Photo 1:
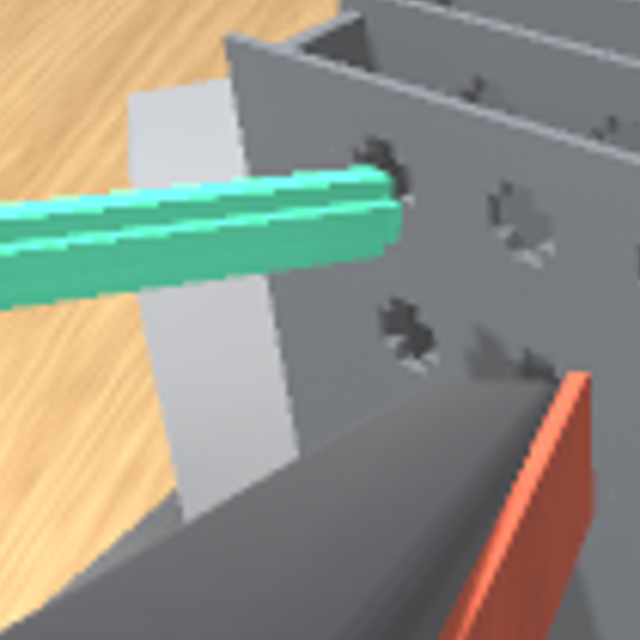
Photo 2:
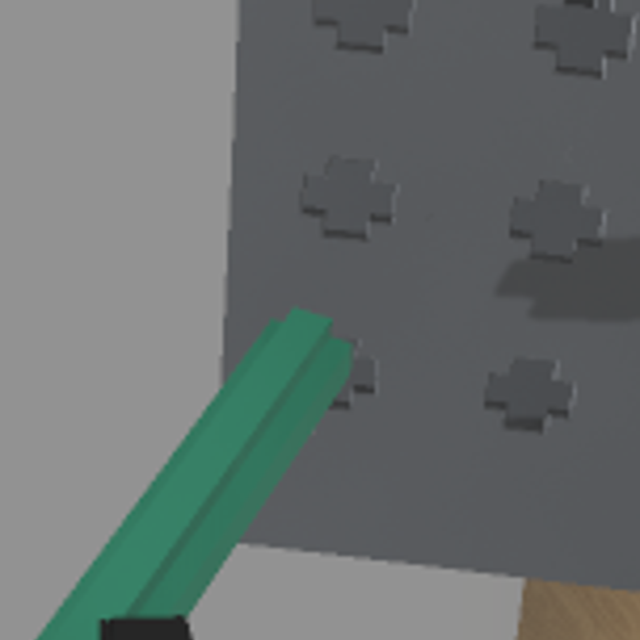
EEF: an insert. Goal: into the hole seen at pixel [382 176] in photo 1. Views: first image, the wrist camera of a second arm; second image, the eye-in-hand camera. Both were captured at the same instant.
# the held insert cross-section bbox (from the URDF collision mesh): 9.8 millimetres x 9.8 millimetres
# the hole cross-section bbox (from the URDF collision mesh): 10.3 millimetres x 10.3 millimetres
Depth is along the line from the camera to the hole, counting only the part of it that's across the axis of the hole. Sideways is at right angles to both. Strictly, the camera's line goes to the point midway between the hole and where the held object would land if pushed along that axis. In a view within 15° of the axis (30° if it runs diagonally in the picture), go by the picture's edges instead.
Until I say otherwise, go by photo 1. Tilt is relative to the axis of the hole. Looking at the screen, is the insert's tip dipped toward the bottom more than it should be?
Yes
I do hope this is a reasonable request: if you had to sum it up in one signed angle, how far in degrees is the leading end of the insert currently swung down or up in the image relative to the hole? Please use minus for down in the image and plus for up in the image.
-19°
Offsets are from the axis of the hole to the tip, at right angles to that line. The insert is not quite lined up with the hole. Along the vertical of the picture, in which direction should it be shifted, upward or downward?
Upward
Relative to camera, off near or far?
Near
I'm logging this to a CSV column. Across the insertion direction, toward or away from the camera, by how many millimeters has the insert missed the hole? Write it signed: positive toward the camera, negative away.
9.6
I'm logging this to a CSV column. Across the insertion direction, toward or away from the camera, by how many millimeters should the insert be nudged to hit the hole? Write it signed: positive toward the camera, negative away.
-9.6
